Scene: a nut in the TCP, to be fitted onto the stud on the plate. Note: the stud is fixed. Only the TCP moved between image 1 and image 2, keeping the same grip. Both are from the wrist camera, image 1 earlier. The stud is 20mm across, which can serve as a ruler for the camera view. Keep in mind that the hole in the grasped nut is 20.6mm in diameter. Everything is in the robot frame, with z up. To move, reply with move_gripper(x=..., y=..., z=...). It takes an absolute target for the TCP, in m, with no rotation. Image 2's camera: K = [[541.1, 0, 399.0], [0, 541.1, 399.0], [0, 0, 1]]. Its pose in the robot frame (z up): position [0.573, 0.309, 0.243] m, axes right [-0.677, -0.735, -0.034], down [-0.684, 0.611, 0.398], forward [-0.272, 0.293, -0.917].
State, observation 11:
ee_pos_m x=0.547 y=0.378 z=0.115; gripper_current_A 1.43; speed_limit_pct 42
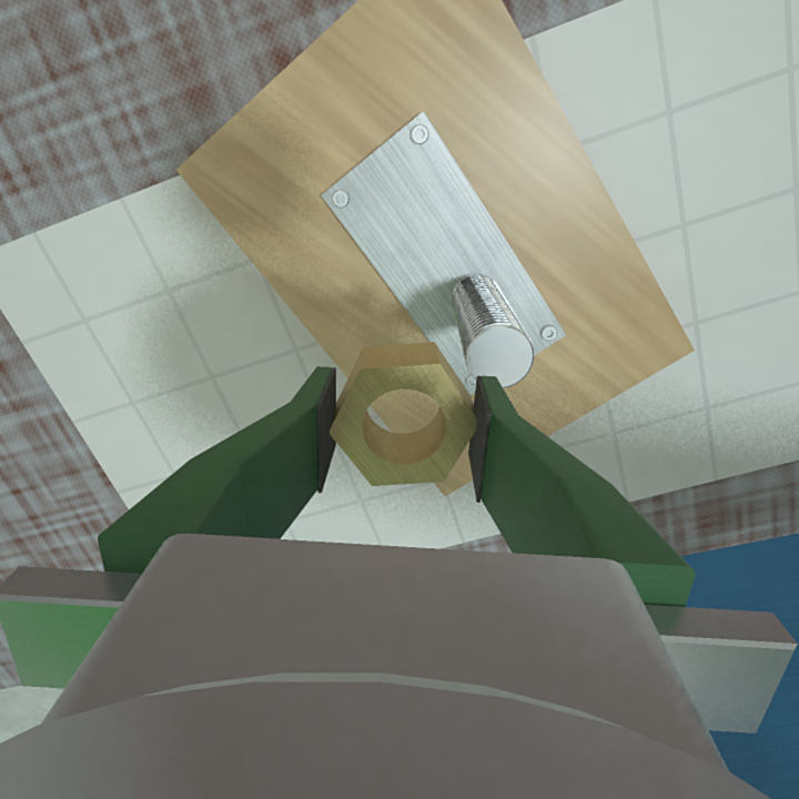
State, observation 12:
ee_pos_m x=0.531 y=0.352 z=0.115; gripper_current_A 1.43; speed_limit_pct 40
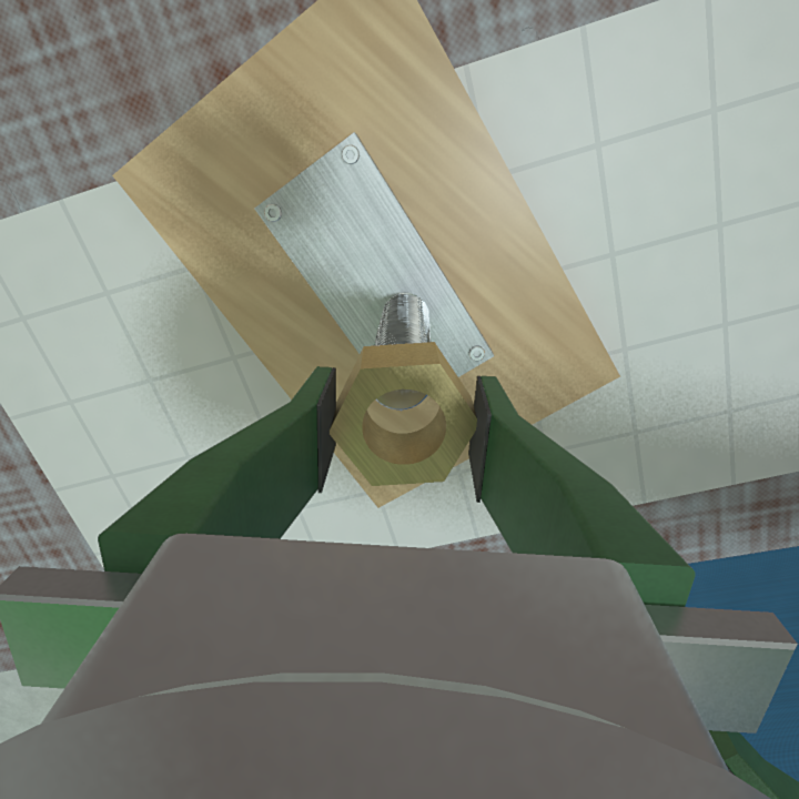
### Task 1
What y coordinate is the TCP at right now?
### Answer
0.352 m
